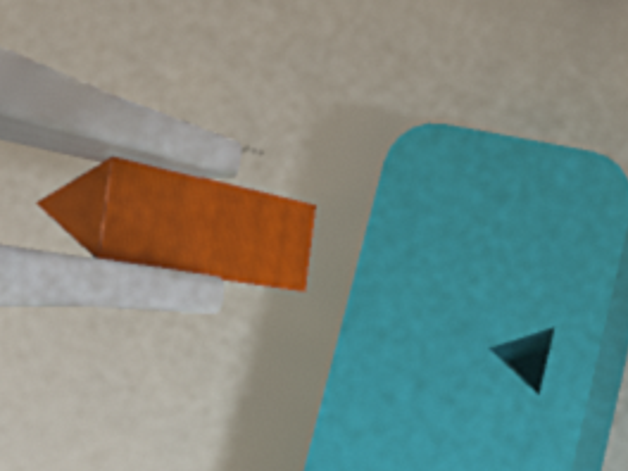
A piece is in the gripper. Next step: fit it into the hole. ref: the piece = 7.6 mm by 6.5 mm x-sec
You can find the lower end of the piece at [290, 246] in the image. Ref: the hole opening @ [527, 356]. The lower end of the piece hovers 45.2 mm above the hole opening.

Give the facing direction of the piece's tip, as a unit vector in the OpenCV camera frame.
[0.40, 0.09, 0.91]
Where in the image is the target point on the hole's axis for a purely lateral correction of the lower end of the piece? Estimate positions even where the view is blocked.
[434, 282]
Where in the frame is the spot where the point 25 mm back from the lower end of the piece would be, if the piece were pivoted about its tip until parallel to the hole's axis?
[169, 169]
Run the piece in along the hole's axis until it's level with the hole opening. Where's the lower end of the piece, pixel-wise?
[420, 329]
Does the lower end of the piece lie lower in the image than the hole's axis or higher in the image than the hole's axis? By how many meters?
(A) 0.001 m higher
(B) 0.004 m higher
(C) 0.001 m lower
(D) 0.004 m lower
B
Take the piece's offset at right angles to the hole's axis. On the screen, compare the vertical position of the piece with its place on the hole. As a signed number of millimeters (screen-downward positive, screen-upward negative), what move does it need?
+4 mm
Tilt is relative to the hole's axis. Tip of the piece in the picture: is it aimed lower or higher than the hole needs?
higher
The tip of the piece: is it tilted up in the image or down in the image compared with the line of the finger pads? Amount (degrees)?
0°
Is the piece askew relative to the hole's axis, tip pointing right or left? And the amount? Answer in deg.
Right, 15°
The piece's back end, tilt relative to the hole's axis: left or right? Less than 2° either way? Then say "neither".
Left
